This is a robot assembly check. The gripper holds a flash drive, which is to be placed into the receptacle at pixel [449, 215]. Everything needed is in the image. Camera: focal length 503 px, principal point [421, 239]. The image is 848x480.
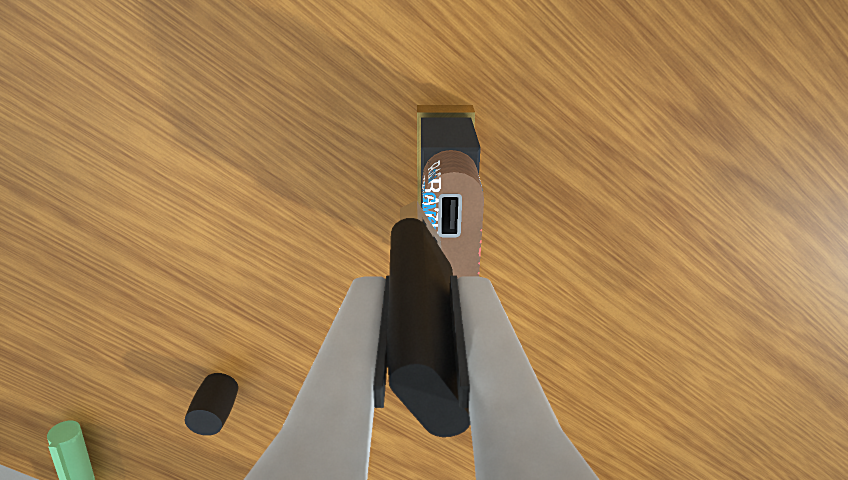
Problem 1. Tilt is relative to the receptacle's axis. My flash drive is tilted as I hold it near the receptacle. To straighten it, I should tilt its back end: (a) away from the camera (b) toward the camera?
b
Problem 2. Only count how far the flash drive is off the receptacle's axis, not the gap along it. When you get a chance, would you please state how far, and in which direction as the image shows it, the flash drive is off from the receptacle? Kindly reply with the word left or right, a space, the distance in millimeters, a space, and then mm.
left 8 mm
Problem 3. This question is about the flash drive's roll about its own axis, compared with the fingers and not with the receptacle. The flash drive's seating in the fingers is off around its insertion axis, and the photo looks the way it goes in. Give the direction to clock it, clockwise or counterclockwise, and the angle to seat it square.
clockwise, 29°
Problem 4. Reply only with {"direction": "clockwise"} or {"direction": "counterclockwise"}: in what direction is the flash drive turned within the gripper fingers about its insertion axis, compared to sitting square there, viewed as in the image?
{"direction": "counterclockwise"}
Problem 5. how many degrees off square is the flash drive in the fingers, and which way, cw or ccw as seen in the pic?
29° ccw
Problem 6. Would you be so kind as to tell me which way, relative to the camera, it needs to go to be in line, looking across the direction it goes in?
Away from the camera
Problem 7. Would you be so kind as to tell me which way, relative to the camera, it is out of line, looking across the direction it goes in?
Toward the camera
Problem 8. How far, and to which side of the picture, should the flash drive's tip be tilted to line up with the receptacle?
2° to the right
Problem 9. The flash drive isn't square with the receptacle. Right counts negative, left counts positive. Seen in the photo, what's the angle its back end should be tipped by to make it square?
2°
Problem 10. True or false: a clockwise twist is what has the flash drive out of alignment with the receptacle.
False
